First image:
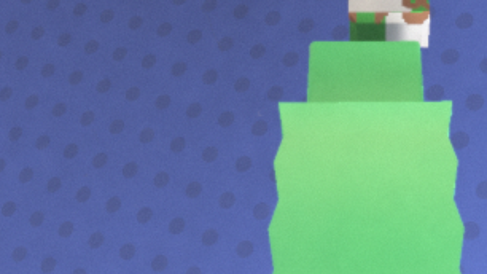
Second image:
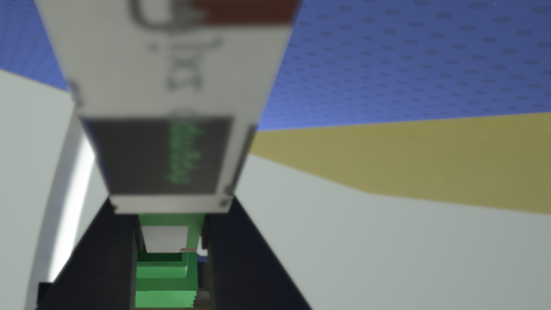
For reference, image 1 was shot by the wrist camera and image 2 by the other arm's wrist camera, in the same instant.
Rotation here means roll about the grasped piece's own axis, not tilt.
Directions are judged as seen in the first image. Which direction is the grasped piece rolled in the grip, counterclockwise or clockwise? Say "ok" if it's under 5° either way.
ok
